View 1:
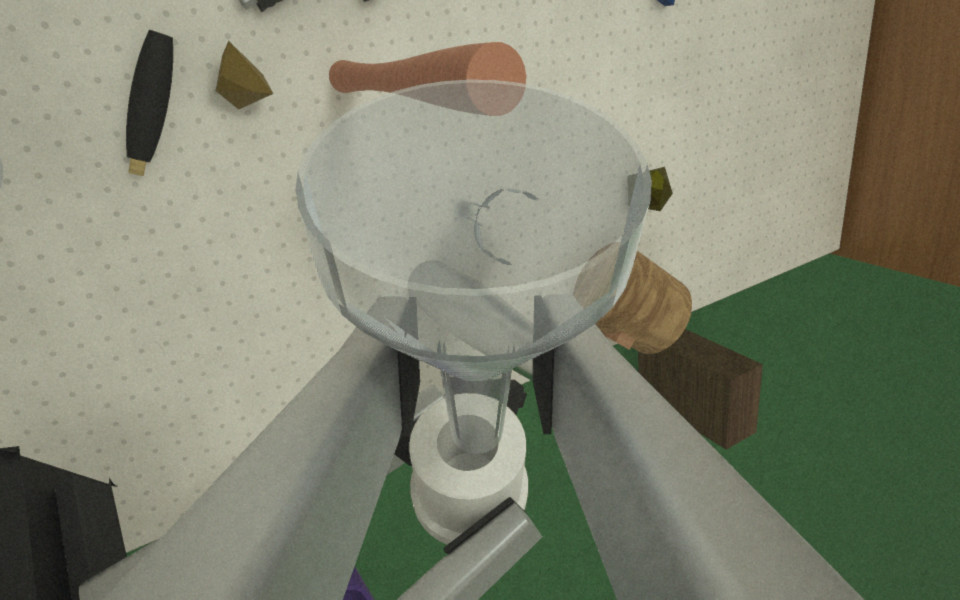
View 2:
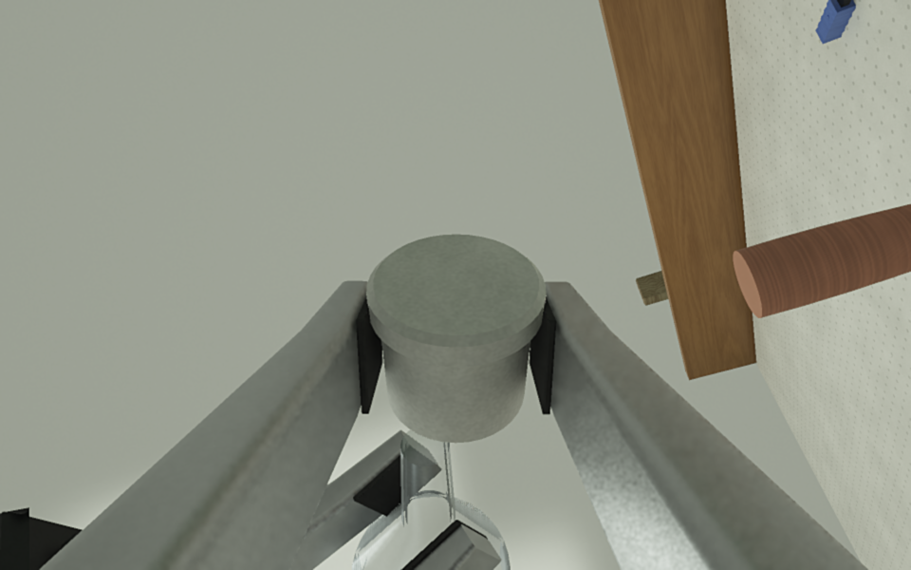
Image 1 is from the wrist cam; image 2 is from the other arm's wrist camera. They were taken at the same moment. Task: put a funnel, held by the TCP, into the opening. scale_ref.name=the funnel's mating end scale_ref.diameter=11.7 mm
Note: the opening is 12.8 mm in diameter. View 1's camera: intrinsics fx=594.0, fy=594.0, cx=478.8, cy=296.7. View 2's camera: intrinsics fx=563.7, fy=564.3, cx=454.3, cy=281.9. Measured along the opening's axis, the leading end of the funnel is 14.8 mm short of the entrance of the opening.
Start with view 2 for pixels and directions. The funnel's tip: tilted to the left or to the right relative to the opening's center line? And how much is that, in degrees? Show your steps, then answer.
Tip at x=425, y=444
30 mm back along its center line: x=429, y=528
If it were straight, that would be at x=429, y=528
The difference has a component of 0.0 px to the right
At about 4.49 px/mm, that's 0.0 / 4.49 = 0.0 mm
Its back end leans asin(0.0 / 30) = 0° that way
So: 0°
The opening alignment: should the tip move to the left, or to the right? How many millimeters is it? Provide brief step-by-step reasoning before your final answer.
Tip at x=425, y=444, opening at x=455, y=387
Gap along the axis ≈ 14.8 mm
Pushed straight in, it lands at x=422, y=392
Its miss has a component of 33.5 px to the left
Scale that way ≈ 5.7 px/mm
Offset = 33.5 / 5.7 = 5.9 mm
So: Right, 5.9 mm
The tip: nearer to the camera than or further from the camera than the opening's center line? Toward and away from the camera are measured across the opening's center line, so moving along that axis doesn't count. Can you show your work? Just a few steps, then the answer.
View 2: tip at x=425, y=444, opening at x=455, y=387
View 1: tip at x=477, y=430, opening at x=467, y=441
Let g be the gap along the axis, d the offset away from view 2's camera, and s the offset to the right in view 2
s ≈ -5.9 mm
In view 2 it looks 10.8 mm out along the axis: 0.67 g - 0.74 d - 0.03 s = 10.8
In view 1 it looks 2.0 mm out along the axis: 0.48 g + 0.4 d + 0.79 s = 2.0
Solving: g = 14.7 mm, d = -1.0 mm
So: Nearer
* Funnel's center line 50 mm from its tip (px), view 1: x=474, y=217
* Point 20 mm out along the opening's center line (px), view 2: x=455, y=456
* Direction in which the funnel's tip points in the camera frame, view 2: [0.00, -0.79, -0.61]
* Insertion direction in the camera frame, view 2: [0.00, -0.79, -0.61]
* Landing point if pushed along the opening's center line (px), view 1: x=477, y=467
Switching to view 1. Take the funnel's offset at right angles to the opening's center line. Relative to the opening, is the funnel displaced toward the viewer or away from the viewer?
Toward the viewer
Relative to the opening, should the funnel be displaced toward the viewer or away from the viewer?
Away from the viewer
